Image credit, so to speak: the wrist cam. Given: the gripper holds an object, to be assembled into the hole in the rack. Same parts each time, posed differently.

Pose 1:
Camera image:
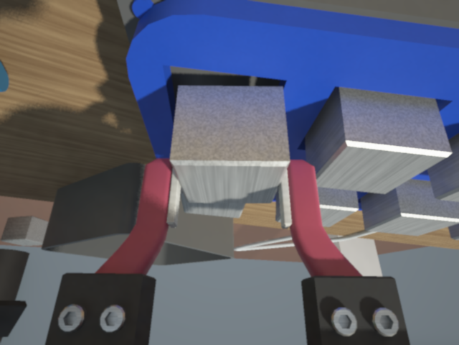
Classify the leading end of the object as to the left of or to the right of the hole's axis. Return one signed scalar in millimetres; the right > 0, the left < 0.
2.7

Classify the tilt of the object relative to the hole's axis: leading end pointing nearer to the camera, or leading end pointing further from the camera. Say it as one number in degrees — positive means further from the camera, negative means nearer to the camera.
-0.1

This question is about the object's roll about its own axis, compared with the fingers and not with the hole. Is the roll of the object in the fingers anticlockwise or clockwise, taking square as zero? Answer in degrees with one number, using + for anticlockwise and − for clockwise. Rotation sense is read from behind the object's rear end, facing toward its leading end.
0.0

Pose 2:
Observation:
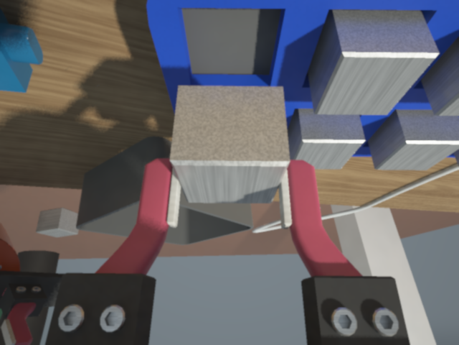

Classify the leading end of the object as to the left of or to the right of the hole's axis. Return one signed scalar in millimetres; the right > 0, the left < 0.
0.0

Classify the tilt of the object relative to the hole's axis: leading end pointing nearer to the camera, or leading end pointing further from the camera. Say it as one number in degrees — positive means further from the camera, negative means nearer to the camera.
0.0

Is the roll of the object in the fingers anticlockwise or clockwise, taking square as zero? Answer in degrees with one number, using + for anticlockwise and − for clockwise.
0.0

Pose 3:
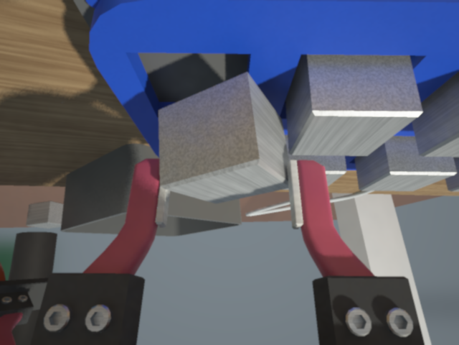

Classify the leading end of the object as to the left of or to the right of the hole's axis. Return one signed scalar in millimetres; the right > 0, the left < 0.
8.8

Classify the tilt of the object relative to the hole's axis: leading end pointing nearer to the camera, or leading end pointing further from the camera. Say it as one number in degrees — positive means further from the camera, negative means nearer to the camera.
0.7

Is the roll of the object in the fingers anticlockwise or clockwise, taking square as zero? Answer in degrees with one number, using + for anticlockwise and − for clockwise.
28.1

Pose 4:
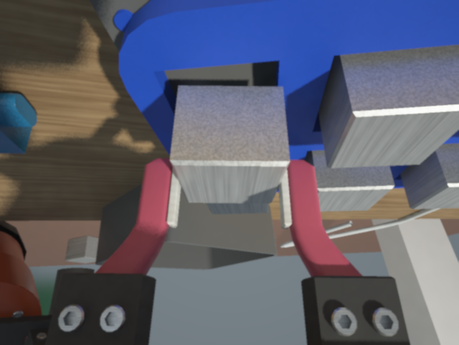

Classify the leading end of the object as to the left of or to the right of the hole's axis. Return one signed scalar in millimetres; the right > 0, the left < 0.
2.0

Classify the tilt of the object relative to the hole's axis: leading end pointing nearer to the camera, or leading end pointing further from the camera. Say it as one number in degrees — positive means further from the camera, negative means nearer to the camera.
0.0

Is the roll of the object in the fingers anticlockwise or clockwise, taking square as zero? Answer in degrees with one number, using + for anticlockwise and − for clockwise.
0.0

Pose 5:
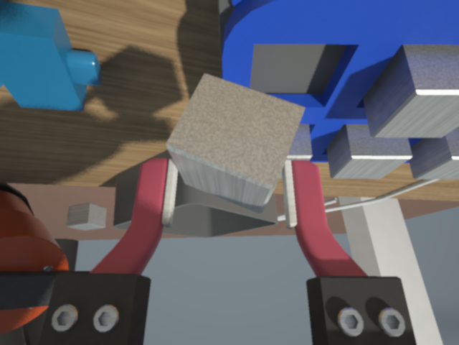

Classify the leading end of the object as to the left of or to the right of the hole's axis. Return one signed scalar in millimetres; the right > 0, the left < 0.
-14.6

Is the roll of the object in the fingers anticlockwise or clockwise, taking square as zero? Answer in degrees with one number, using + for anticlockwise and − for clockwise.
0.3

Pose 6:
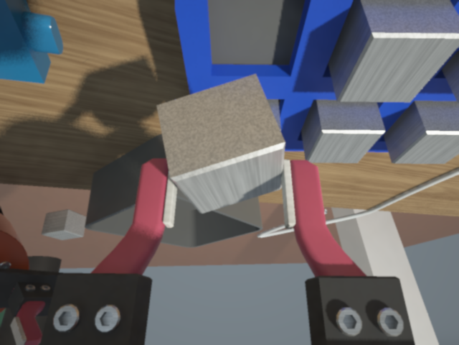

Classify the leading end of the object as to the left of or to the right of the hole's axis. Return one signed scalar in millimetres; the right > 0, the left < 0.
-12.6

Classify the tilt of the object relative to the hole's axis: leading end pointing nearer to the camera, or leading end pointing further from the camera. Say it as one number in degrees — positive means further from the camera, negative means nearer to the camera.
-0.5

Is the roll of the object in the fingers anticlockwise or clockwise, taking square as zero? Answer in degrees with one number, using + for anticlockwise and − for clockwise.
9.0

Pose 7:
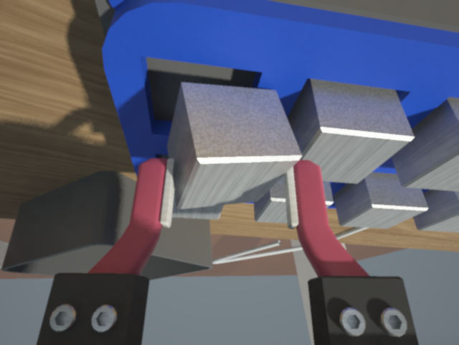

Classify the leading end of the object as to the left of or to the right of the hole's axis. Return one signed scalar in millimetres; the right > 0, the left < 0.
5.4

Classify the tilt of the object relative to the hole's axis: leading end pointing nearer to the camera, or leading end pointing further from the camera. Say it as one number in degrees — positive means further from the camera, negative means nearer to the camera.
-1.6

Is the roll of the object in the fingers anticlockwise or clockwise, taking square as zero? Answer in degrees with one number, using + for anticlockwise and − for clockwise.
-18.9

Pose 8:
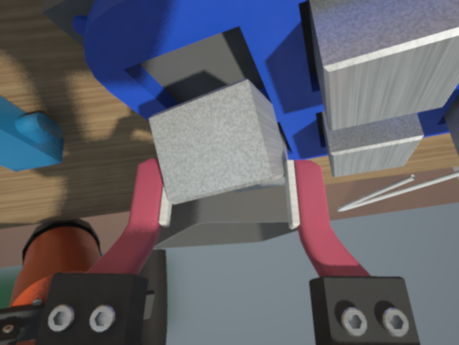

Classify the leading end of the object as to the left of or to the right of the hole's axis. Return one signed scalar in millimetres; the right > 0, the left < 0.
2.7

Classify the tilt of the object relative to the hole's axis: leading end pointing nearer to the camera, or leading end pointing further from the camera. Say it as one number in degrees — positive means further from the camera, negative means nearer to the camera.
-16.3

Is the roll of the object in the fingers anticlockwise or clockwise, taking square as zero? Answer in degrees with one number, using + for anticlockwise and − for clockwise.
20.9
